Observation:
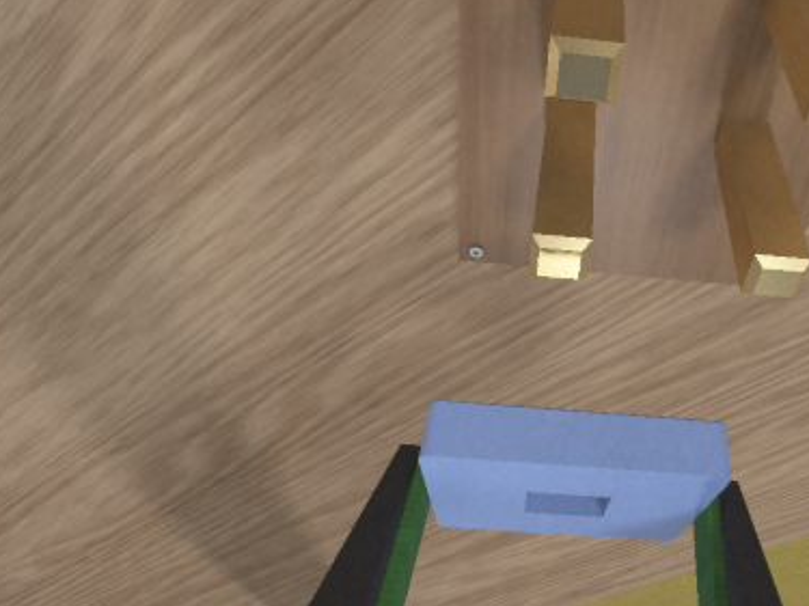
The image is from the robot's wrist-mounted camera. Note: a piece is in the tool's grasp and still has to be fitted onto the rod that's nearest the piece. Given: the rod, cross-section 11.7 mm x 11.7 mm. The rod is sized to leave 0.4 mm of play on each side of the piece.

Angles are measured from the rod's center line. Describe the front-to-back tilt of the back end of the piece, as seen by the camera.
Leaning away from the camera
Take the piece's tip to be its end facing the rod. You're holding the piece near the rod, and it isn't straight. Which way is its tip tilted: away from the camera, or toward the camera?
toward
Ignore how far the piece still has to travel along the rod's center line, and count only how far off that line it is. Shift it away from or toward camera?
Toward
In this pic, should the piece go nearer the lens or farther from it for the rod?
Nearer
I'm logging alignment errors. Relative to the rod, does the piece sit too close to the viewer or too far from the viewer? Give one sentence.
It sits too far from the viewer.
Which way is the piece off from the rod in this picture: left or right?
right
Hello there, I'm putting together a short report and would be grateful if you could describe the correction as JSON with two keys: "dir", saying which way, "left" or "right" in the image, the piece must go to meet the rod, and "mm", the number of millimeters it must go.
{"dir": "left", "mm": 4.0}
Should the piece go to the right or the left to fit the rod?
It should go to the left.
